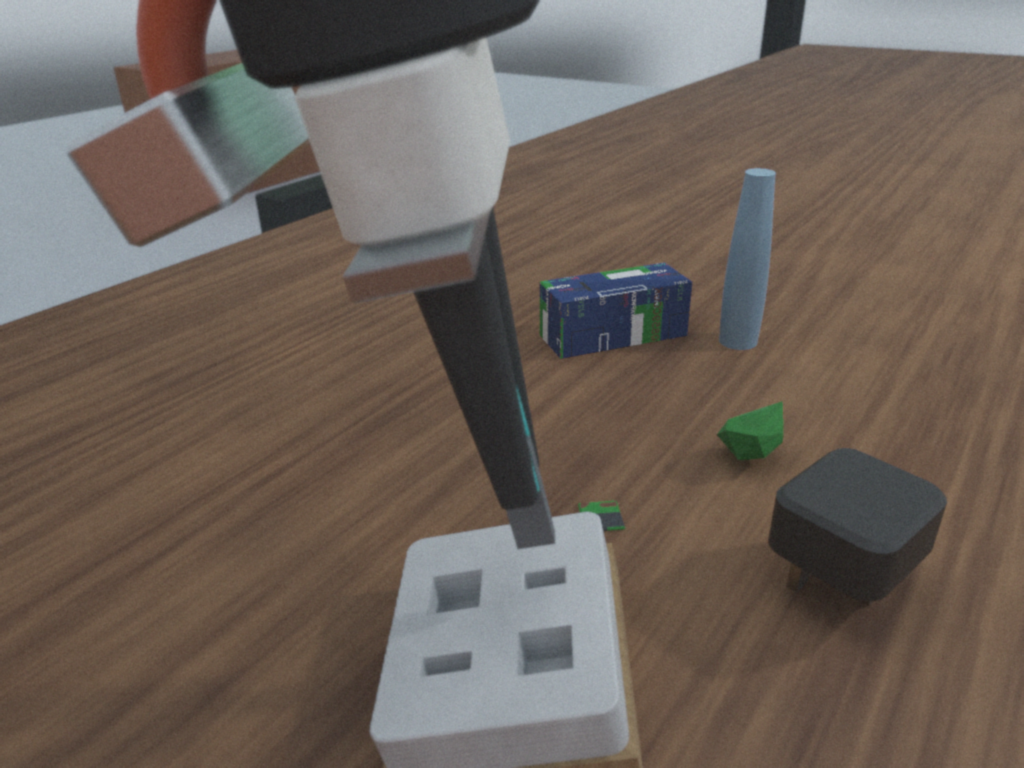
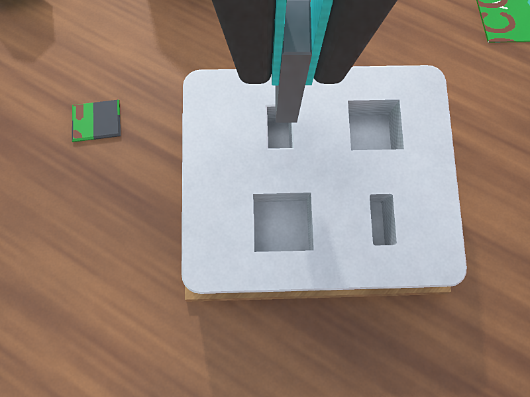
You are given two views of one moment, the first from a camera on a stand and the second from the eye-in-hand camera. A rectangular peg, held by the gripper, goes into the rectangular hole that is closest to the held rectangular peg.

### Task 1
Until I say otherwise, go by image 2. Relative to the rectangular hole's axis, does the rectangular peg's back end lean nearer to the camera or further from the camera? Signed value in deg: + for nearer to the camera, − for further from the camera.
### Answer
0
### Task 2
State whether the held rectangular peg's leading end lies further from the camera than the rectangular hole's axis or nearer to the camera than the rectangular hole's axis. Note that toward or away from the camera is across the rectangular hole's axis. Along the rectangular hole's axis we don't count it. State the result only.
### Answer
Further
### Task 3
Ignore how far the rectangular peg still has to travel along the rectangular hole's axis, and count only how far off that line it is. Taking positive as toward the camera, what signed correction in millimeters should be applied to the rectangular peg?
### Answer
+1.1 mm
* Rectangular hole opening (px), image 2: (279, 126)
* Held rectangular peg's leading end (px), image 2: (285, 102)
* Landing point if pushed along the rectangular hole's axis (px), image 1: (547, 579)
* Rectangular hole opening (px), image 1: (544, 577)
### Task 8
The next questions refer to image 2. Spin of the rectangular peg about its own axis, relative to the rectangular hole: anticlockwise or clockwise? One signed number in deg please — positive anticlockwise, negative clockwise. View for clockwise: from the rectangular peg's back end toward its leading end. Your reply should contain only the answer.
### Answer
-1
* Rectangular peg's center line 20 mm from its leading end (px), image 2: (291, 64)
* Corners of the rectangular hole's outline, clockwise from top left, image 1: (523, 572), (564, 566), (565, 582), (523, 588)
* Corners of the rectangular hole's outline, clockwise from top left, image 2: (266, 106), (290, 105), (292, 147), (268, 148)
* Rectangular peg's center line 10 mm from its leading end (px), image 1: (529, 514)
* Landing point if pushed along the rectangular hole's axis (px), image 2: (282, 123)
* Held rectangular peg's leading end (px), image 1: (536, 541)
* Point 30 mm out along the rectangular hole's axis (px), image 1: (521, 497)
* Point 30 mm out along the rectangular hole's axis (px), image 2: (285, 78)
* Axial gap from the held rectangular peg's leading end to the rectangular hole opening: 14.7 mm
